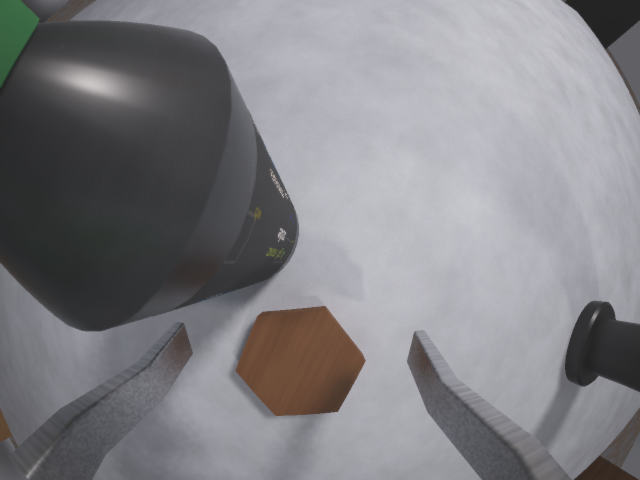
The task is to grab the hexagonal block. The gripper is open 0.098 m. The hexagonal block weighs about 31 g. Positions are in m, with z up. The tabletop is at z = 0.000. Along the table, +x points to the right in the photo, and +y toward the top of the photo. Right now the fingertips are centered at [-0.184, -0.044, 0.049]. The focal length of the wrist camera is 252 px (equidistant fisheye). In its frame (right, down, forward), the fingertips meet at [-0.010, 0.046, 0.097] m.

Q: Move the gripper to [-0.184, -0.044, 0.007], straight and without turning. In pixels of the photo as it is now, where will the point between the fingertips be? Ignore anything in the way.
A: [302, 325]

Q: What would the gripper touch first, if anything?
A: The bottle

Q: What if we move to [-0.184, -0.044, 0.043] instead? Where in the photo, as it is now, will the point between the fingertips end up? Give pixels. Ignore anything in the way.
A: [296, 345]

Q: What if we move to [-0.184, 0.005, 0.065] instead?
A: [289, 226]
